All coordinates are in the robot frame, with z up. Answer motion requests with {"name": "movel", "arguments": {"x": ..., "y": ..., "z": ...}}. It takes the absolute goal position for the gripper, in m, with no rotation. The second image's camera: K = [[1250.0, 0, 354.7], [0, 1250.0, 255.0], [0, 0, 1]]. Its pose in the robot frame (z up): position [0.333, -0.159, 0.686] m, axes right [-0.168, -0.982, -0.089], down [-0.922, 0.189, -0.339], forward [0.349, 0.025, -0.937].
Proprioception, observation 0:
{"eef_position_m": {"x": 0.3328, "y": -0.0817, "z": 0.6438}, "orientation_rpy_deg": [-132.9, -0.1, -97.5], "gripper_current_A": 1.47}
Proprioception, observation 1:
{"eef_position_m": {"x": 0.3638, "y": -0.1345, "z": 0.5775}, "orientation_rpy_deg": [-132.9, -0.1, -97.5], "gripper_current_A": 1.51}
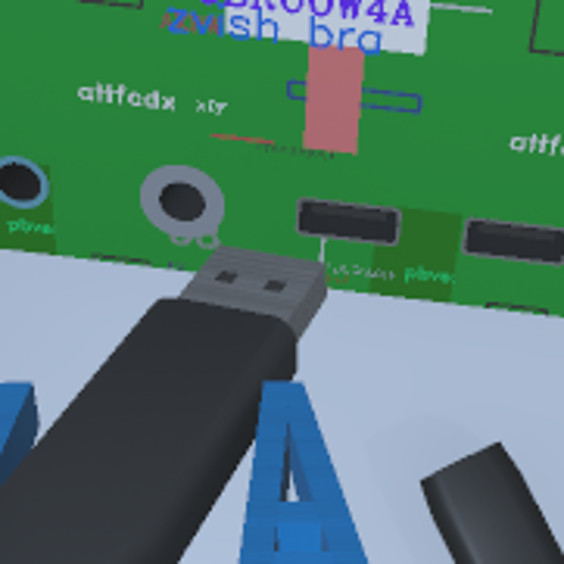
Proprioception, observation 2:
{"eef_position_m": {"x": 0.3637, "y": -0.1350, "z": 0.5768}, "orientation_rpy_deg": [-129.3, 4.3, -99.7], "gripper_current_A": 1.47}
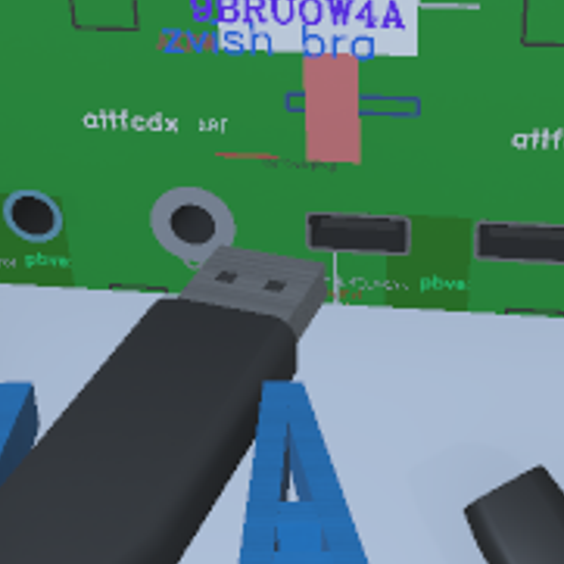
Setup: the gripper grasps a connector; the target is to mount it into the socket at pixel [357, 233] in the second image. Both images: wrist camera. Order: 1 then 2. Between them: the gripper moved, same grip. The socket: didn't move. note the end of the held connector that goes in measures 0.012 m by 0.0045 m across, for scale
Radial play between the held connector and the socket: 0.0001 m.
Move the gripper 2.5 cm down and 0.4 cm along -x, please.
{"name": "movel", "arguments": {"x": 0.3597, "y": -0.1350, "z": 0.5518}}

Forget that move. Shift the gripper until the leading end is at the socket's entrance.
{"name": "movel", "arguments": {"x": 0.3753, "y": -0.1439, "z": 0.5532}}
